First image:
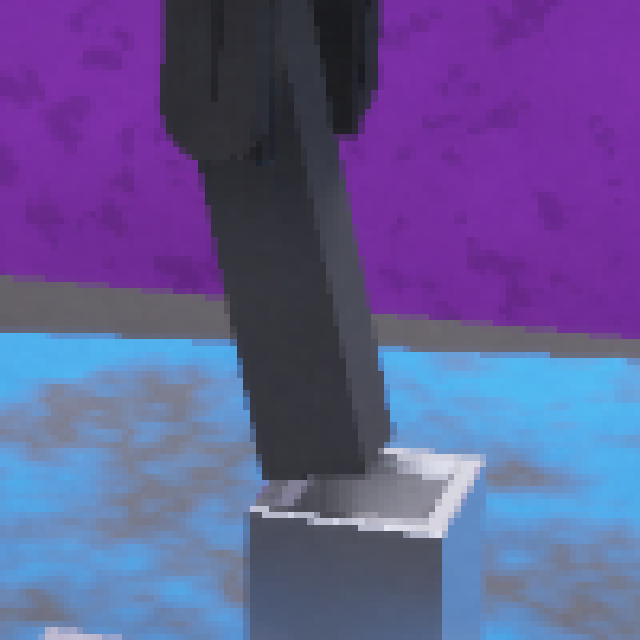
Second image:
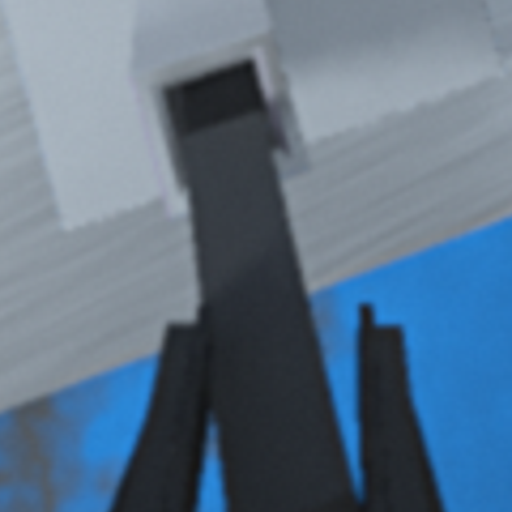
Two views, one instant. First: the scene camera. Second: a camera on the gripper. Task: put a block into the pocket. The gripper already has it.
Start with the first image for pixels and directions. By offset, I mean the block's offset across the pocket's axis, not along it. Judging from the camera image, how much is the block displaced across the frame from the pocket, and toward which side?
5.4 mm toward the left

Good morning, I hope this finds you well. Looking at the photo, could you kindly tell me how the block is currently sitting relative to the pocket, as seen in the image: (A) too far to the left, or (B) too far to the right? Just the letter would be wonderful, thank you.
A

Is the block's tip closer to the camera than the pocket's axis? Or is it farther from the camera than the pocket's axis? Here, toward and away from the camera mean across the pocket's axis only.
farther

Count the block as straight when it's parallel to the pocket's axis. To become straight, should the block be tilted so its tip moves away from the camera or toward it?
It should be tilted so its tip moves away from the camera.

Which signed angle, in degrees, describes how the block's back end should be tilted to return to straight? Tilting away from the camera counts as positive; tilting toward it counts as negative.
-3°

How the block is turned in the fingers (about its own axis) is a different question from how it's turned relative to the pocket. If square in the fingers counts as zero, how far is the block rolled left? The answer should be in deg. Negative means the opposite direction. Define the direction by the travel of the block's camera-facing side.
-14

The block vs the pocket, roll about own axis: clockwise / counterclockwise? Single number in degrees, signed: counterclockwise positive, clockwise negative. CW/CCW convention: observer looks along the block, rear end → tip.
-1

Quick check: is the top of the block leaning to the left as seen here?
Yes.

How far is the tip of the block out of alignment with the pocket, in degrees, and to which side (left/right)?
11 degrees, right
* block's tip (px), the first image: [328, 457]
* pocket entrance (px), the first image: [368, 483]
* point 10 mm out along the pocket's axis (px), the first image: [368, 417]
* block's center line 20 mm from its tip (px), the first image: [302, 323]
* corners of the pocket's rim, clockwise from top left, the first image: [321, 451], [445, 466], [416, 516], [289, 500]
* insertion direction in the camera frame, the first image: [0.06, 0.95, 0.32]
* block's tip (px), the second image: [231, 160]
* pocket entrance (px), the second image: [221, 122]
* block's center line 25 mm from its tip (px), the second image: [249, 256]
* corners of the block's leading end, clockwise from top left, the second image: [180, 137], [261, 109], [280, 182], [200, 210]
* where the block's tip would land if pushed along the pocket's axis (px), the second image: [230, 152]
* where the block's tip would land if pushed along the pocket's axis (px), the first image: [328, 478]

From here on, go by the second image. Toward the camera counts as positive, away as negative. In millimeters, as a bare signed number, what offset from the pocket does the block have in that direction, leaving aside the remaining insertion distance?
-5.5
